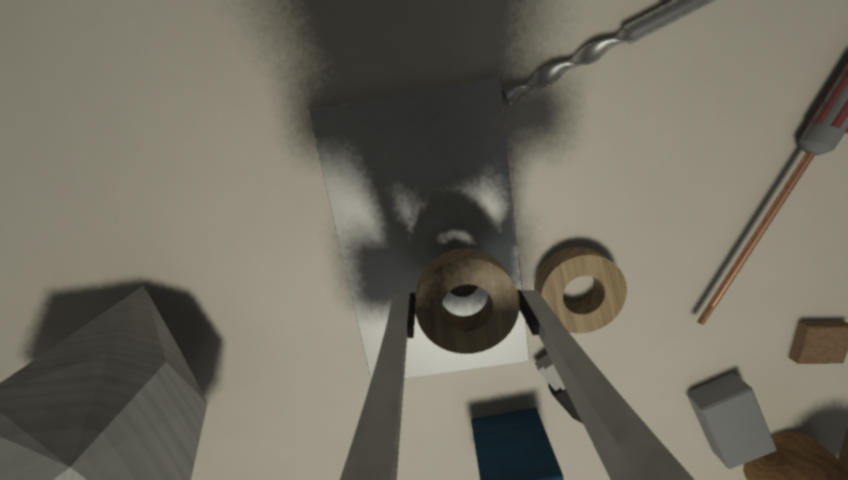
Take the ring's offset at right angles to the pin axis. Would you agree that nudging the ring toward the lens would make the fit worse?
No

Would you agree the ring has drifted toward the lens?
No
